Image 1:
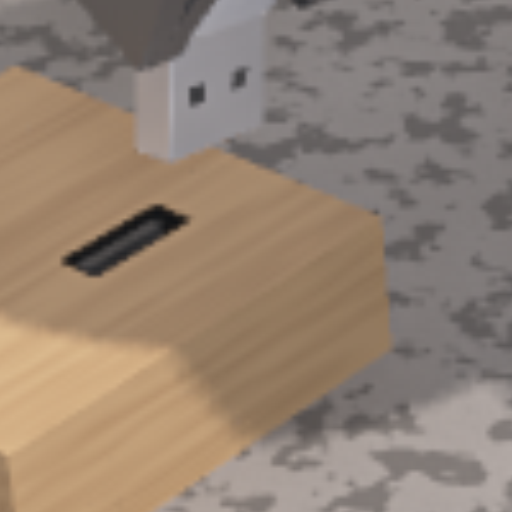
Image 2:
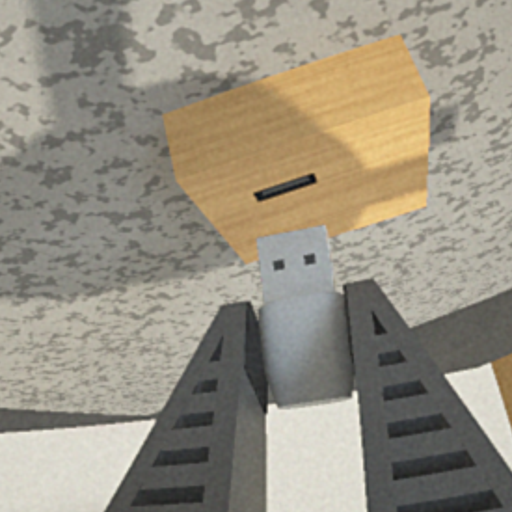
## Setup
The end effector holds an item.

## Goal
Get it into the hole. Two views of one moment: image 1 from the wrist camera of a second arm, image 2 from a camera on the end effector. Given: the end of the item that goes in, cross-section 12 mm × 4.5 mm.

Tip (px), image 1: (199, 138)
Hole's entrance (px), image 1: (126, 240)
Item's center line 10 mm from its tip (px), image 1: (200, 34)
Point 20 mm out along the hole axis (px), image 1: (105, 50)
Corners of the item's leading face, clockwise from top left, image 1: (133, 150), (228, 111), (264, 126), (169, 165)
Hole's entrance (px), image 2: (285, 187)
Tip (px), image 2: (292, 235)
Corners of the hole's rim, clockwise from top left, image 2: (252, 192), (314, 172), (318, 183), (258, 202)
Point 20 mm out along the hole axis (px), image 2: (313, 281)
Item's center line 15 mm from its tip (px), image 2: (303, 319)
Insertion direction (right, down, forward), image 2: [-0.23, -0.89, 0.39]
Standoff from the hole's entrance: 14.2 mm
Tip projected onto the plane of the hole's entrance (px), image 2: (271, 164)
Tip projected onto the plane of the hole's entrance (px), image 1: (212, 274)
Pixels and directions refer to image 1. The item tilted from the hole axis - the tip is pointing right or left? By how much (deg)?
6 degrees left
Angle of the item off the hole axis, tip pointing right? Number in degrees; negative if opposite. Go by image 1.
-6
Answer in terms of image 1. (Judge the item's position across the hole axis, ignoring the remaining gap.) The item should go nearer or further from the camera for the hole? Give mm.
Further, 7.8 mm.
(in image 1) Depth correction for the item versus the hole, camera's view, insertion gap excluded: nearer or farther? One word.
farther
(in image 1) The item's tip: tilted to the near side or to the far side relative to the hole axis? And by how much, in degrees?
5 degrees to the near side
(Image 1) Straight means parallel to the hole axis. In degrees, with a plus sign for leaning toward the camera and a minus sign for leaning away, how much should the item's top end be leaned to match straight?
+5°
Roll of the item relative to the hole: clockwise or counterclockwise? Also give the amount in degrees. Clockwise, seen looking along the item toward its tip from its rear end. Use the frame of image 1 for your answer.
0 degrees
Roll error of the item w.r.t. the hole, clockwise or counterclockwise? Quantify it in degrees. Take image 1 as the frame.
0 degrees
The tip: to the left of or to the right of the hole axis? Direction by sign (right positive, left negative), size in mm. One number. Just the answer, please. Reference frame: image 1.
7.6
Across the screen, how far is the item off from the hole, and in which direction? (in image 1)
7.6 mm to the right
